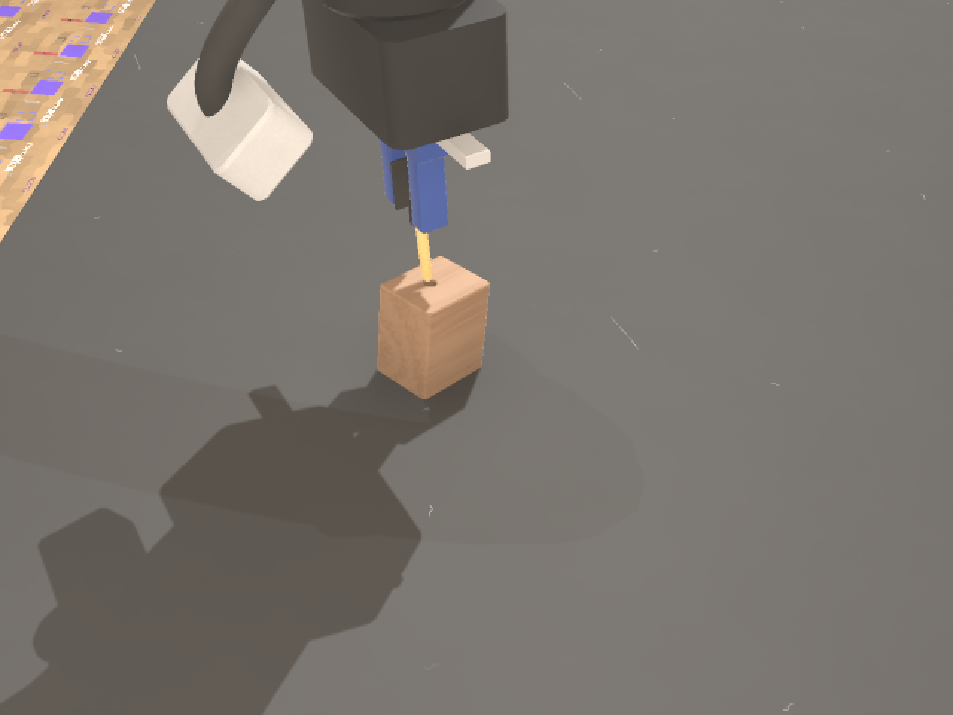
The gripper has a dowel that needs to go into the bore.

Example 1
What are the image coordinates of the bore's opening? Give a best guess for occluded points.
[430, 282]

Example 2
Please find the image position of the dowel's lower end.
[427, 281]

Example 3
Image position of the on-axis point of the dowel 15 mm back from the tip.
[423, 249]

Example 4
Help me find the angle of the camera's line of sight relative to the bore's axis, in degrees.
58

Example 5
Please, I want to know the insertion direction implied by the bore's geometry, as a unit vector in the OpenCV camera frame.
[-0.08, 0.81, 0.58]

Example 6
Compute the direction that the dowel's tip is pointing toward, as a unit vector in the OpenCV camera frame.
[0.11, 0.96, 0.26]

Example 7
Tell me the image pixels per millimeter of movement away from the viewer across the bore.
1.1

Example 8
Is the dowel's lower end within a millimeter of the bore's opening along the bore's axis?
yes

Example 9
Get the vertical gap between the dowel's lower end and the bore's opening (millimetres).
0.6

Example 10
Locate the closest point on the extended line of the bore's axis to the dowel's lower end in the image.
[430, 281]

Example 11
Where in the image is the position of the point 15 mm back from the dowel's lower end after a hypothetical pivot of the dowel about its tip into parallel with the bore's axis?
[429, 253]

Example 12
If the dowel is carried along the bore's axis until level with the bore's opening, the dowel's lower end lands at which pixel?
[427, 282]

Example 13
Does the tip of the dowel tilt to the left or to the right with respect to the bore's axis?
right

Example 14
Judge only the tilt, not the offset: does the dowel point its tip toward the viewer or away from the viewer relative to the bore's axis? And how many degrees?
20 degrees toward

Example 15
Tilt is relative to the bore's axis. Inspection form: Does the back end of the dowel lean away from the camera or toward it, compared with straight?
The back end leans 20° away from the camera.
